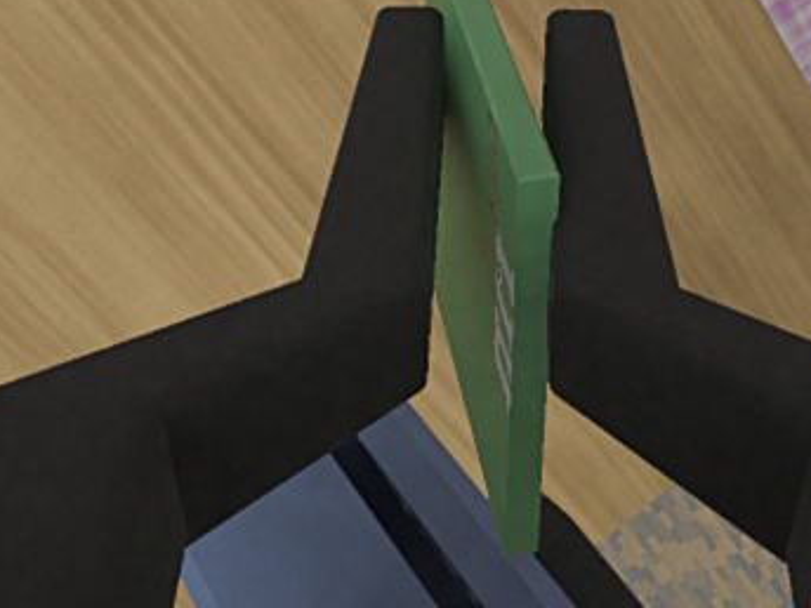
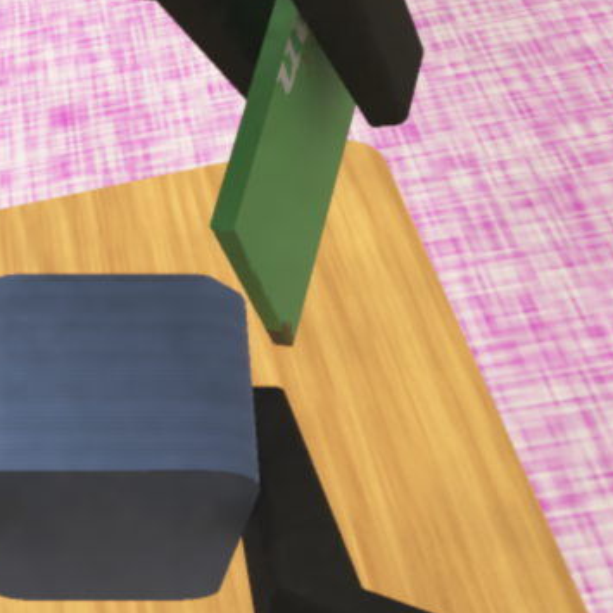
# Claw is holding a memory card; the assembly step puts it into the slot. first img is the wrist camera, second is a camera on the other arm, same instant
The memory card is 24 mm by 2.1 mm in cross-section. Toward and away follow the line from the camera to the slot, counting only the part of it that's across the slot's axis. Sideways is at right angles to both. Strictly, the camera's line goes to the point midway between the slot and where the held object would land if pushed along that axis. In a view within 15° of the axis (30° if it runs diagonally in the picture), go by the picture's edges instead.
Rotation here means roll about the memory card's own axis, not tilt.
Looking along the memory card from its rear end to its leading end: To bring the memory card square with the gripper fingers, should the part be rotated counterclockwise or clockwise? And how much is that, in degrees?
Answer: Clockwise, 13.8°

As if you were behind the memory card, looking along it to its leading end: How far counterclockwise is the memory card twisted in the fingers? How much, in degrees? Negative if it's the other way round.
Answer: 13.8

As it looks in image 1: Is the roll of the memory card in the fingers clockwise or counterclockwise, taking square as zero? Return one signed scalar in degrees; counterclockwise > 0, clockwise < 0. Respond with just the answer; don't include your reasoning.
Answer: 13.8
